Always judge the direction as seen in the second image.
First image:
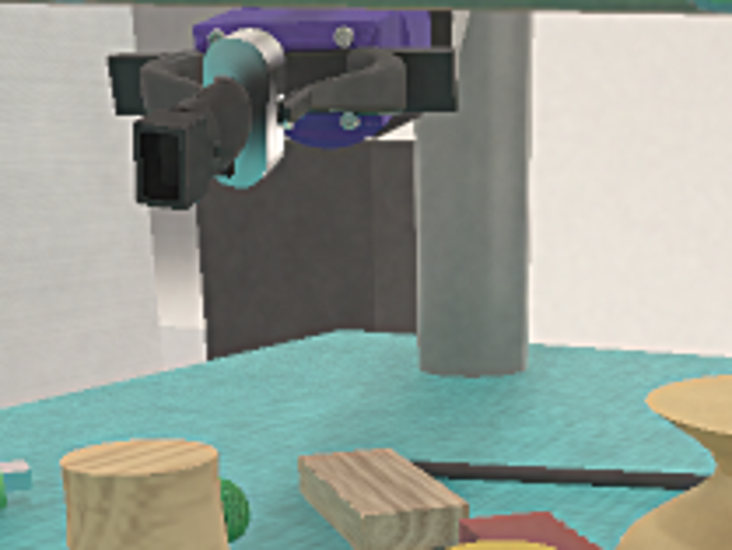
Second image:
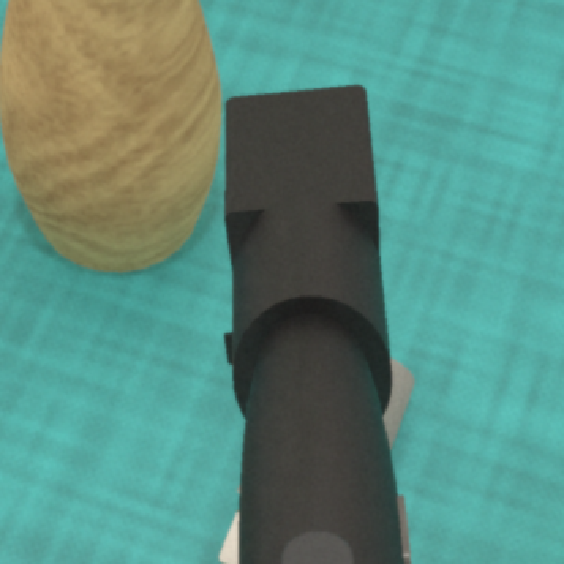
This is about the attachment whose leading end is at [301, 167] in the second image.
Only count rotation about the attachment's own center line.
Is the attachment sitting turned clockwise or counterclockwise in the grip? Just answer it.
counterclockwise
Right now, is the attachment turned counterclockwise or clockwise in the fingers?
counterclockwise
